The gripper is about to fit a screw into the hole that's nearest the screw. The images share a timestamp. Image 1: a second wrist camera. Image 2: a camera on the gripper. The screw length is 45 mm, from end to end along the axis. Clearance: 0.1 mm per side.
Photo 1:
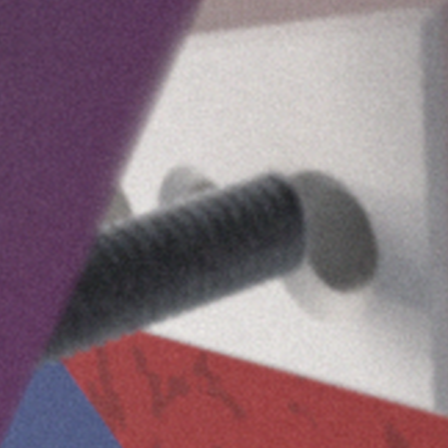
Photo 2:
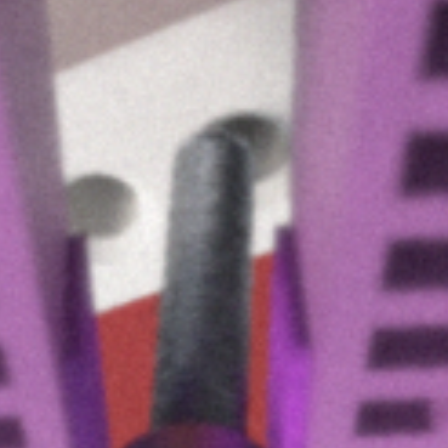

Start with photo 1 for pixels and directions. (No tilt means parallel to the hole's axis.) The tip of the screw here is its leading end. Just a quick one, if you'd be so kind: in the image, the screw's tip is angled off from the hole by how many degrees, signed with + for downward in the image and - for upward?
+3°
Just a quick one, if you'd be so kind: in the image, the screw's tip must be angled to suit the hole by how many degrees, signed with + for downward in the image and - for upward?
-3°
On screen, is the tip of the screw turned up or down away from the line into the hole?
down
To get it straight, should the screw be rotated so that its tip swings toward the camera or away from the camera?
Away from the camera
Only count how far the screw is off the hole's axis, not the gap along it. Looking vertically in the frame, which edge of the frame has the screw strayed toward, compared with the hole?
The top edge
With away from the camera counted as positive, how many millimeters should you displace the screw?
-1.4 mm
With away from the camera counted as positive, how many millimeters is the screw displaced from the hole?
1.4 mm
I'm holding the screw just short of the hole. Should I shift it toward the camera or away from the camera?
I should shift it toward the camera.
